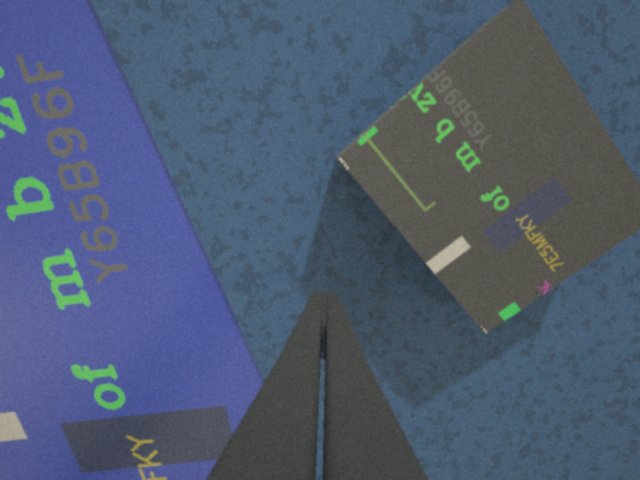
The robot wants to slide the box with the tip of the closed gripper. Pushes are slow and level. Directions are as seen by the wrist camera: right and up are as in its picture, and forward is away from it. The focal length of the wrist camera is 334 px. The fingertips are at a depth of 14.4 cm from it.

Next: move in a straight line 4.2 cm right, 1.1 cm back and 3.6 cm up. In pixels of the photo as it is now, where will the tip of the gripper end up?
(430, 220)

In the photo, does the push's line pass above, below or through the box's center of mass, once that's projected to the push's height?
Through it

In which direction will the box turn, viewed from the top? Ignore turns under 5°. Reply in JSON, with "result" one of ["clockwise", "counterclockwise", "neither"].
{"result": "neither"}

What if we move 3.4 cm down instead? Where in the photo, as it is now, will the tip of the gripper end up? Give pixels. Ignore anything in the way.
(323, 383)
